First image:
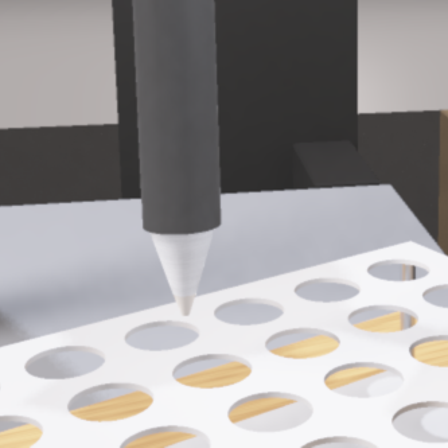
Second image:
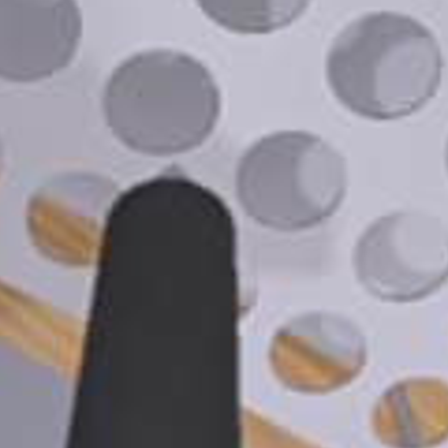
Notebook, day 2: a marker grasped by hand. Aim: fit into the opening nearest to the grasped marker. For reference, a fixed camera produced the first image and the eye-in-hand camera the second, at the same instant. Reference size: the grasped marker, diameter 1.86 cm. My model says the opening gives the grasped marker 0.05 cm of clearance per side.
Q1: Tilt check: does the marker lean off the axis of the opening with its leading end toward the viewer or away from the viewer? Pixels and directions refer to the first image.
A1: toward
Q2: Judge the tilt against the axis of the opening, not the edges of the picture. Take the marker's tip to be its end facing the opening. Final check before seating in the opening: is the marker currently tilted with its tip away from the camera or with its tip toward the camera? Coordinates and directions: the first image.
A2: It is tilted with its tip 4° toward the camera.
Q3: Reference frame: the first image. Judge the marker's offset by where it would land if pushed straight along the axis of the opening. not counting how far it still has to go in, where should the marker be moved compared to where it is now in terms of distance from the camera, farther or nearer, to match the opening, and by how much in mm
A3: nearer, 1.3 mm
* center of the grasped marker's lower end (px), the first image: [185, 315]
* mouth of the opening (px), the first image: [212, 370]
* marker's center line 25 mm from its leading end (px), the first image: [181, 214]
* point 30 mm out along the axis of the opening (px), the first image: [208, 254]
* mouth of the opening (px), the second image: [161, 103]
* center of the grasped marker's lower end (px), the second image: [175, 167]
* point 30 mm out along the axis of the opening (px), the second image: [166, 173]
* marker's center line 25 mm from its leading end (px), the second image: [169, 244]
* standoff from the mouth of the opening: 14.4 mm
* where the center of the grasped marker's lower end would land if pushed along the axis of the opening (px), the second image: [172, 134]
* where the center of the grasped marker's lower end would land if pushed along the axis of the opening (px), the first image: [187, 369]
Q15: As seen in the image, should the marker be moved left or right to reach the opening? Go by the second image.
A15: Left
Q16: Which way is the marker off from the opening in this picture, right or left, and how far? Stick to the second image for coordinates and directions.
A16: Right, 1.4 mm
